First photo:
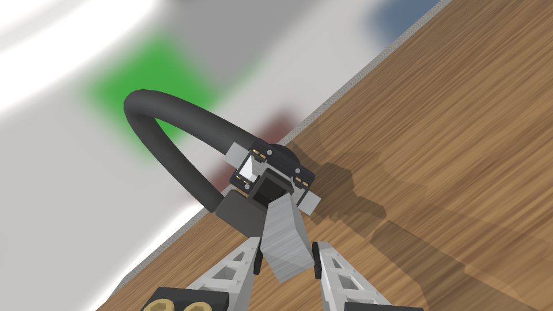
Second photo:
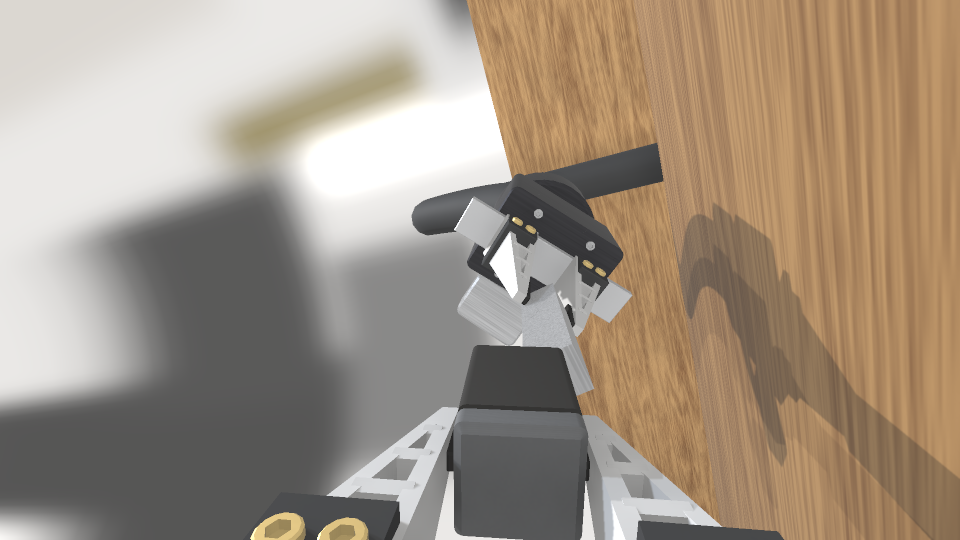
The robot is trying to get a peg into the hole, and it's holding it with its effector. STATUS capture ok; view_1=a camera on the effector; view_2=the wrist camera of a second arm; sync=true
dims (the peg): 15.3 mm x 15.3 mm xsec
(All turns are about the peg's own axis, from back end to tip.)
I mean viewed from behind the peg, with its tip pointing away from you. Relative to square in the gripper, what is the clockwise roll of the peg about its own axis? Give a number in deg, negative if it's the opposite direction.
-32
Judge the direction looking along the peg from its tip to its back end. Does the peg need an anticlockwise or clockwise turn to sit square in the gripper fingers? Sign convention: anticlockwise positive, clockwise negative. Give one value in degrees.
32
